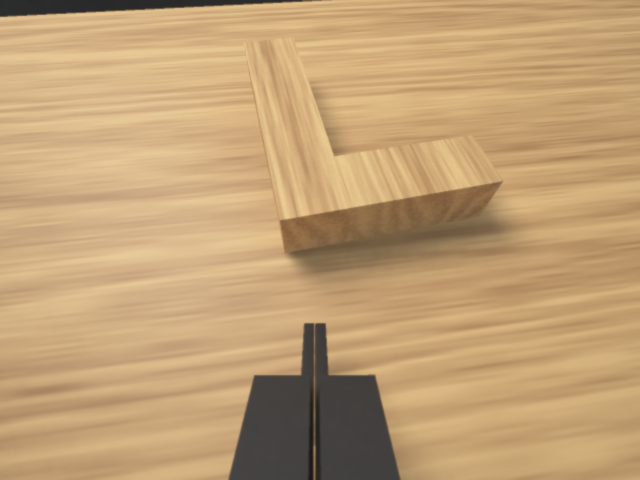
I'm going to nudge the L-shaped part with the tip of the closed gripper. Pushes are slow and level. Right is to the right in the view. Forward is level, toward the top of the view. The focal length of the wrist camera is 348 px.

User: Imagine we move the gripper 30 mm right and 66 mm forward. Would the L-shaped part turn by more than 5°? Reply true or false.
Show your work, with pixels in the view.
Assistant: The push goes from (314, 337) to (383, 191).
In the view, it goes mostly up.
The center of mass is at (327, 149).
The push's line passes right of the center of mass.
Pushing up, right of the center of mass, turns it counterclockwise.
Answer: true
